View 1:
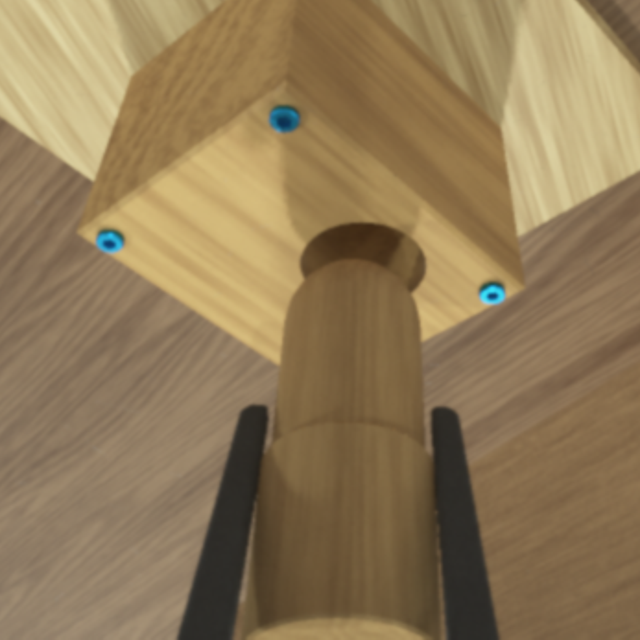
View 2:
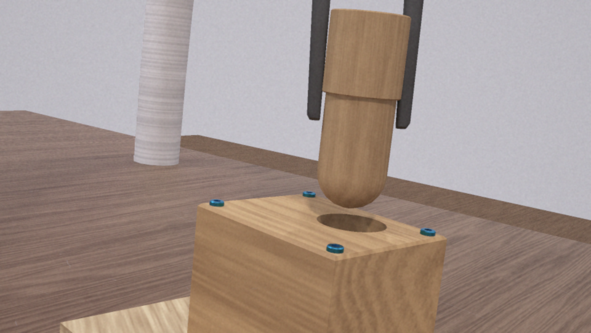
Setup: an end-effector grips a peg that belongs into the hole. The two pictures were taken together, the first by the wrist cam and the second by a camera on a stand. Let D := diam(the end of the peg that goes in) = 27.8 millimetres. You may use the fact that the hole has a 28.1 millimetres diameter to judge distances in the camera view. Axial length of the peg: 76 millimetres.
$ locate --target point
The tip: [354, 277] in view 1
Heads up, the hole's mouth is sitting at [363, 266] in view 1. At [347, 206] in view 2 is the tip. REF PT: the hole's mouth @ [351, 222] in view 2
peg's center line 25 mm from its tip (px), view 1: [350, 375]
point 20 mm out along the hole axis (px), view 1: [361, 340]
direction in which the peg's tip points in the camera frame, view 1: [0.01, -0.63, 0.78]
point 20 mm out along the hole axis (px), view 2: [357, 173]
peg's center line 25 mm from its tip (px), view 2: [355, 145]
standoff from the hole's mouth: 5.6 mm
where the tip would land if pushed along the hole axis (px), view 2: [346, 220]
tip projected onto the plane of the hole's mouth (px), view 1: [354, 257]
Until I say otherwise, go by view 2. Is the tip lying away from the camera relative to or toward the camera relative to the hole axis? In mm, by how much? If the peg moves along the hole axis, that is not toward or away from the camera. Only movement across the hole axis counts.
2.7 mm away
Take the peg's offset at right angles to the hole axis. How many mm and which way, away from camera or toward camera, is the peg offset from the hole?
2.7 mm away from the camera.
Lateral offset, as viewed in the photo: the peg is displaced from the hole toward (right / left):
Left
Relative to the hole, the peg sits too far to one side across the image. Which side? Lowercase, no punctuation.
left
